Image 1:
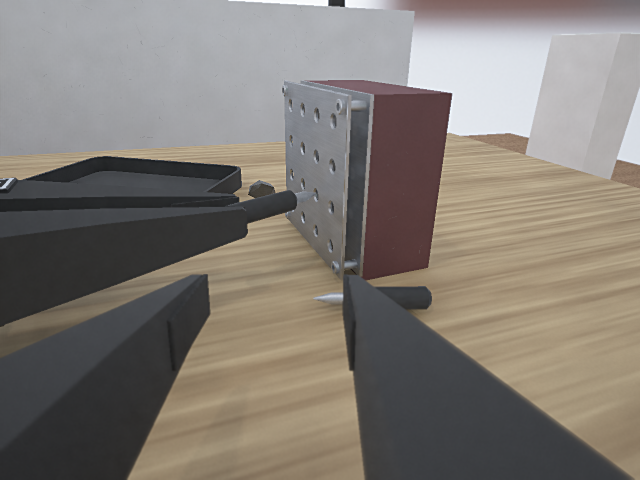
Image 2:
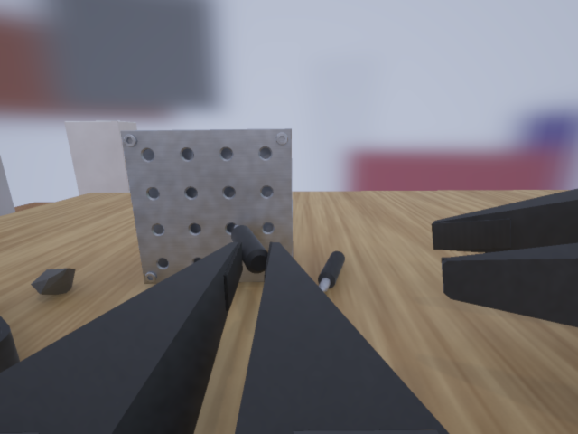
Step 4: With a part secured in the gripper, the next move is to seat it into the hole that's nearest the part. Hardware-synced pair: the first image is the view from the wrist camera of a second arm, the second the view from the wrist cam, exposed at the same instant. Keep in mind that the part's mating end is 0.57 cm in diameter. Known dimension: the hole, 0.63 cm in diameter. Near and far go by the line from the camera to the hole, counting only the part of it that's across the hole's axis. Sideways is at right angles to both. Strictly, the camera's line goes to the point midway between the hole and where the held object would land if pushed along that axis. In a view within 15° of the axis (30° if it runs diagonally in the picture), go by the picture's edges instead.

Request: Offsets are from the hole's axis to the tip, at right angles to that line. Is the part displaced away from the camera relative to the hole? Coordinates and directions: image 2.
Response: No

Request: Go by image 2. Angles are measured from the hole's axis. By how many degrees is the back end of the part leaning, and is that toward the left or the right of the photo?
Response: 17°, toward the right.

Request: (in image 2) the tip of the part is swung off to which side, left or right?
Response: left

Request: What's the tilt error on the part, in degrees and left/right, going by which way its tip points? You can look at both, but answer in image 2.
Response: 17° left

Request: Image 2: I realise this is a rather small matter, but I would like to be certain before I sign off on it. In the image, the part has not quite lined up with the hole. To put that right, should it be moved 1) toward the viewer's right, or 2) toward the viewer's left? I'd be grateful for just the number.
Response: 2
